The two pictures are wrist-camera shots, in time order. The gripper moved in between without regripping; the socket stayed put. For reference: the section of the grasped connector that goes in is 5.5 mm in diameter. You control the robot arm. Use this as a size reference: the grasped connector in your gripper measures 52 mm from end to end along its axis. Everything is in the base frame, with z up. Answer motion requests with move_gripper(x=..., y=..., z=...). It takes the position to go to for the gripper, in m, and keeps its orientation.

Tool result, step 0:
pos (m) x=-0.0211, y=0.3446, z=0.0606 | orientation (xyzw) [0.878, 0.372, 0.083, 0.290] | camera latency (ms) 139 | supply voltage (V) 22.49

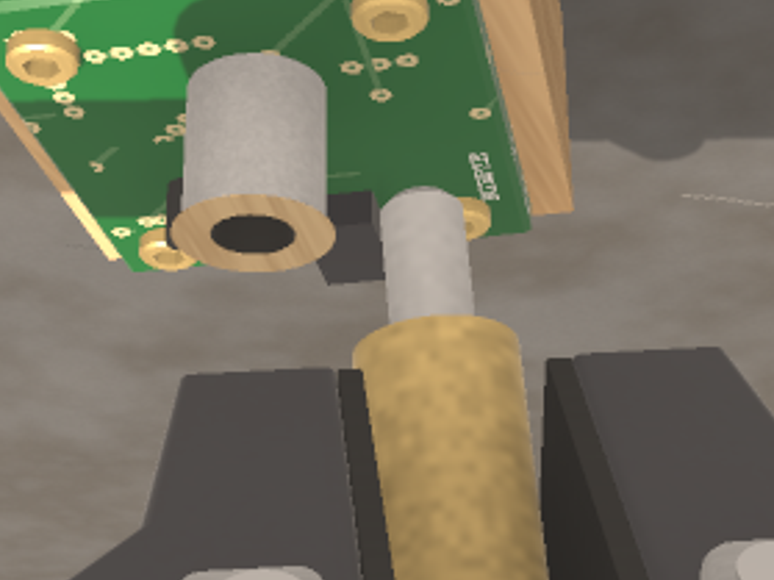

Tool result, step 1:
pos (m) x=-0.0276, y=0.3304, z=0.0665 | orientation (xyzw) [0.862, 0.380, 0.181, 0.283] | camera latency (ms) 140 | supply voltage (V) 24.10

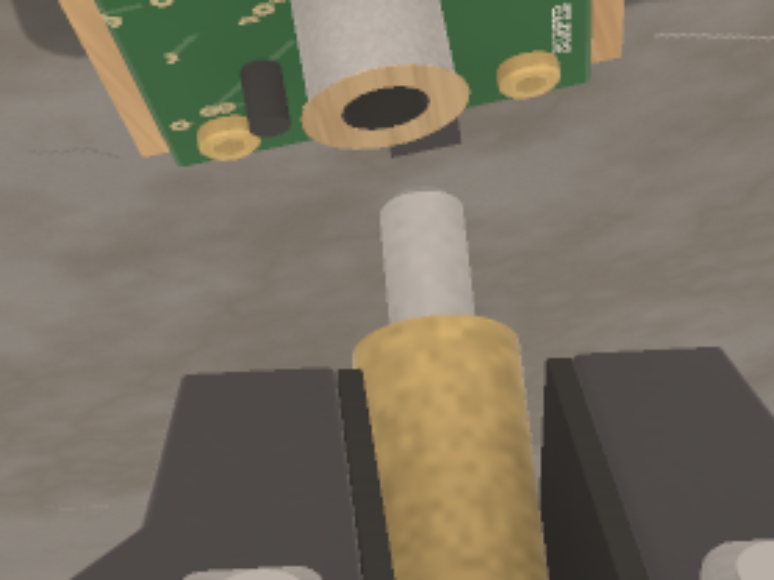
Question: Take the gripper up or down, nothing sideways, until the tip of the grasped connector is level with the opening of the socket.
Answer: move_gripper(x=-0.0276, y=0.3304, z=0.0579)
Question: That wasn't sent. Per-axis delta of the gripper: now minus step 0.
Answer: x=-0.0065, y=-0.0142, z=0.0059
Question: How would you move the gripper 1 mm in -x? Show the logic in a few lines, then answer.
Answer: Now at x=-0.0276, y=0.3304, z=0.0665
Move by x=-0.0010, y=0.0000, z=0.0000
x: -0.0276 - 0.0010 = -0.0286
y: 0.3304 + 0.0000 = 0.3304
z: 0.0665 + 0.0000 = 0.0665
Answer: move_gripper(x=-0.0286, y=0.3304, z=0.0665)
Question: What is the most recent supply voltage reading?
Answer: 24.10 V
